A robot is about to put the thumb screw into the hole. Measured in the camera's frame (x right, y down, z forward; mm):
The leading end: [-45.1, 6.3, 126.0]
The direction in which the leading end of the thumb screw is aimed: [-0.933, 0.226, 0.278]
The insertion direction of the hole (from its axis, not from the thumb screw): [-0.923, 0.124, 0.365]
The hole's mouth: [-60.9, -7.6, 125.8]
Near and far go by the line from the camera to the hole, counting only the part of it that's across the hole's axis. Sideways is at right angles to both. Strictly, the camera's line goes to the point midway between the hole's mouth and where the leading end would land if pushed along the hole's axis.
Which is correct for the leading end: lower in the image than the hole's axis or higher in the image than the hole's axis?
Lower
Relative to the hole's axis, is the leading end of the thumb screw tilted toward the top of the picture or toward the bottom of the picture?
Down
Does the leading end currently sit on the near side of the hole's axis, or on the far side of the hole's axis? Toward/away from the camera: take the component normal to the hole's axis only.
Far side
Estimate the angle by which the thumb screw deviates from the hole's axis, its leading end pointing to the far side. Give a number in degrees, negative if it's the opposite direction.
-6
